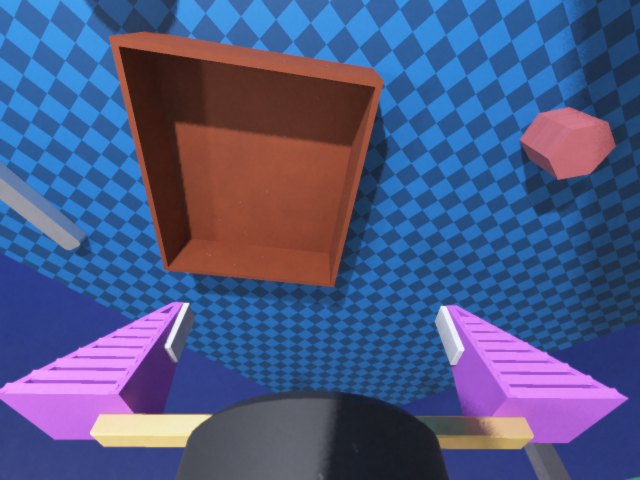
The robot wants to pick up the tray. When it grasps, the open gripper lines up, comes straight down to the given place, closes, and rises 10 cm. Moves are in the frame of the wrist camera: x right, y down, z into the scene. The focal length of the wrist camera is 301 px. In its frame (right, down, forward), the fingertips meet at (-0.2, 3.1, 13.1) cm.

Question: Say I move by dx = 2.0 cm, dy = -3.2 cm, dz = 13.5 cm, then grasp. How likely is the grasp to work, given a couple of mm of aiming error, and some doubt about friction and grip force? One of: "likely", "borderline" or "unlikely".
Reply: likely

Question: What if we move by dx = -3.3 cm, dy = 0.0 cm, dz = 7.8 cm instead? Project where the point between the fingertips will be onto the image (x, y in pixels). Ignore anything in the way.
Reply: (269, 285)

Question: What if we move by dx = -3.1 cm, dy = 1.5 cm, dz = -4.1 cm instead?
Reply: (210, 393)
